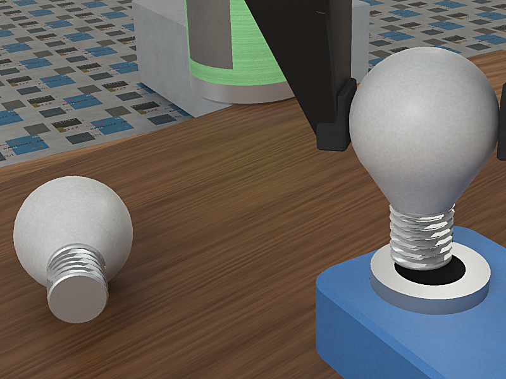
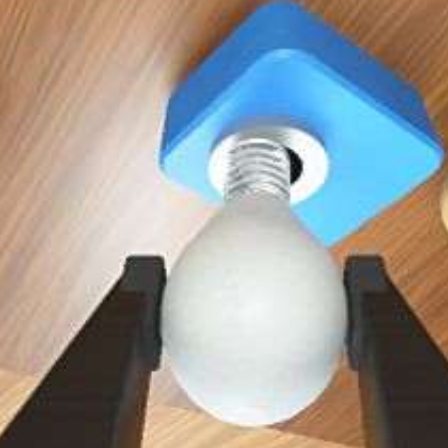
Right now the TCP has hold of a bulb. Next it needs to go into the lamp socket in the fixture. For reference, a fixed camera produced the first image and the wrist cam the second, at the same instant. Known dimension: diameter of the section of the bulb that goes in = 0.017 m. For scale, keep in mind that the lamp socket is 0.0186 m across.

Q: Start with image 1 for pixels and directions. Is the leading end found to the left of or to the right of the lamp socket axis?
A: left
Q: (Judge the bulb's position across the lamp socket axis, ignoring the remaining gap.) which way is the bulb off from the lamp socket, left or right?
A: left
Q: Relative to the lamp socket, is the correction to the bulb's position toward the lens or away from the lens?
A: Toward the lens
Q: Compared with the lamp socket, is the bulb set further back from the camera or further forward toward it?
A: Further back
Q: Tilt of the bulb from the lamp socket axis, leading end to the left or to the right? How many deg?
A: right, 2°
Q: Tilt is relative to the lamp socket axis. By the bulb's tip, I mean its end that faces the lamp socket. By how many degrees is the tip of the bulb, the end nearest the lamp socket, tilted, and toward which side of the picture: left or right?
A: 2° to the right
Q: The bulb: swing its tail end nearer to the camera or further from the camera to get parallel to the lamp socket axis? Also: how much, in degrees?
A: 0°
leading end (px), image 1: (420, 255)
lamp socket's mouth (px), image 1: (429, 266)
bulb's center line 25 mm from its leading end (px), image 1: (422, 171)
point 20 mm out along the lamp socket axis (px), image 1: (434, 199)
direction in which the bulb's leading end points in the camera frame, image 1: [0.07, 0.90, 0.42]
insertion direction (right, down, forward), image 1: [0.04, 0.90, 0.44]
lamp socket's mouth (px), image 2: (268, 169)
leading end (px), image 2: (257, 159)
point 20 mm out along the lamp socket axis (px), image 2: (272, 237)
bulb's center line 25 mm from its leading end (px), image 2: (255, 247)
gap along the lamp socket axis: 0.4 mm
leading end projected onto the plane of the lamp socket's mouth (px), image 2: (257, 158)
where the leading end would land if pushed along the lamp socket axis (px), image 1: (420, 257)
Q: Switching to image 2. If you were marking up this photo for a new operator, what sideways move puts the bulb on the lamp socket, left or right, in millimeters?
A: Right, 2.8 mm
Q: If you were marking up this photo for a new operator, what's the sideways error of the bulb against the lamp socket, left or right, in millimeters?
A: Left, 2.8 mm
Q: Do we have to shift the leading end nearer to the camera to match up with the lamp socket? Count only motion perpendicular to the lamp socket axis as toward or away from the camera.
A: no
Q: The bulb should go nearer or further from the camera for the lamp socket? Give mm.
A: Further, 4.3 mm.
